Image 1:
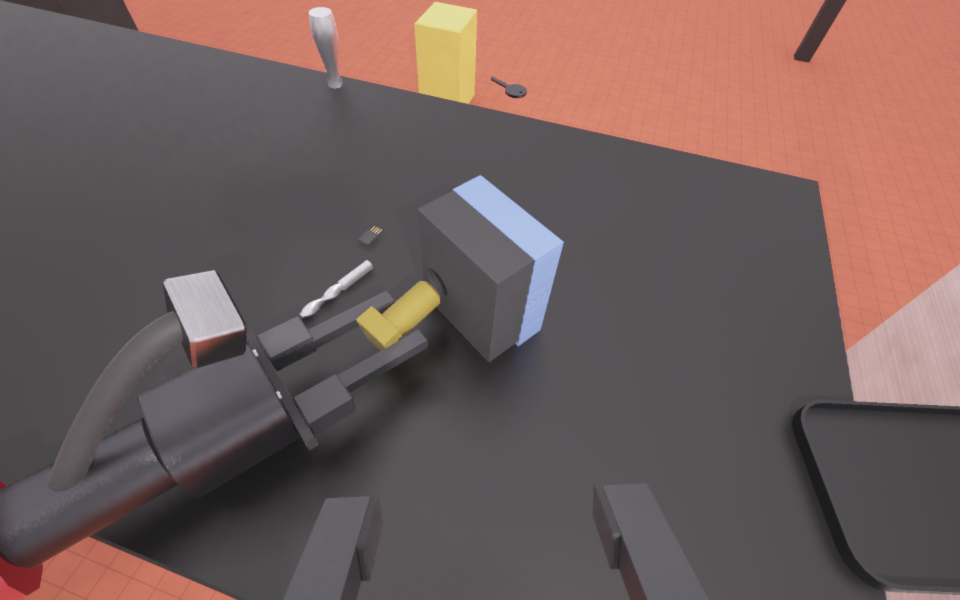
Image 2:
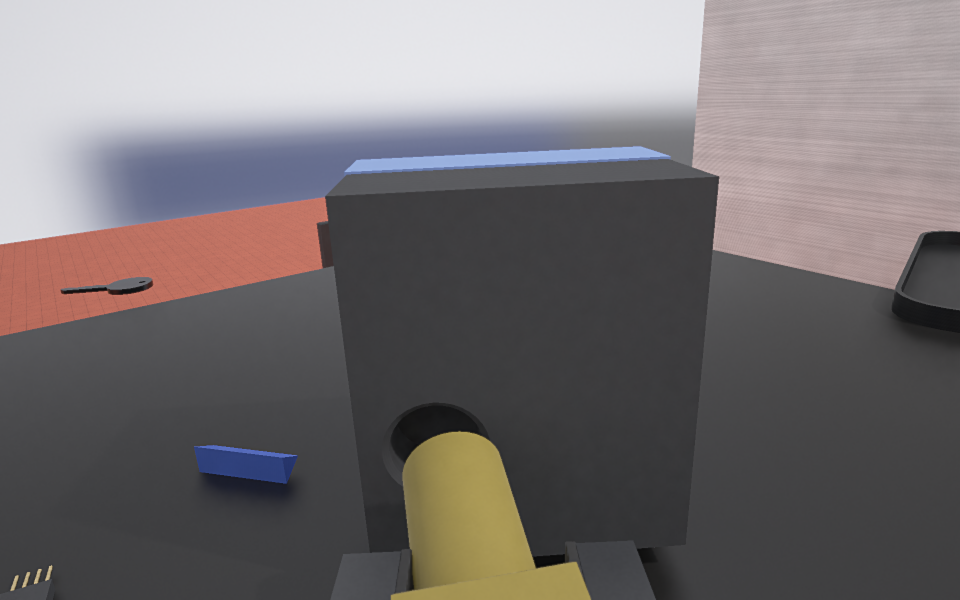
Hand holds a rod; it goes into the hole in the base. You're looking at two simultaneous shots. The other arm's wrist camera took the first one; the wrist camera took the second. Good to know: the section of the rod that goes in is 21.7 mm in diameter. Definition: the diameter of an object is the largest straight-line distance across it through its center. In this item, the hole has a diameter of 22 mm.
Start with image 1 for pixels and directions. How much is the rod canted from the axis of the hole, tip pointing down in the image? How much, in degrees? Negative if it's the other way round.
-10
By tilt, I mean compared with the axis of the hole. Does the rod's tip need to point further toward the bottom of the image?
Yes
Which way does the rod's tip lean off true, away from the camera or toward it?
Toward
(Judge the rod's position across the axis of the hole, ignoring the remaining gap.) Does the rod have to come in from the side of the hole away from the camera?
No
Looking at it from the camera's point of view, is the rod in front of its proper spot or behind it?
front
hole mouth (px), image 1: (437, 283)
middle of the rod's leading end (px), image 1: (431, 290)
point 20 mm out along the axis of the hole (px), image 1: (414, 297)
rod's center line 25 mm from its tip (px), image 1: (406, 313)
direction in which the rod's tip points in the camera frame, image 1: [0.68, -0.65, 0.34]
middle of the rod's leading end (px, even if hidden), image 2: (451, 465)
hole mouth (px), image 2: (436, 450)
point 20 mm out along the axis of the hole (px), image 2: (435, 507)
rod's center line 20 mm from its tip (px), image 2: (466, 537)
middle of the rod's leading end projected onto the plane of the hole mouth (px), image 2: (450, 446)
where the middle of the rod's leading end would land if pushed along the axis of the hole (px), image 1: (439, 285)
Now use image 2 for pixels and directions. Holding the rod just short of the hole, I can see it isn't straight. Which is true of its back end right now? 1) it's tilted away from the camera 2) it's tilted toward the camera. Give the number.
1
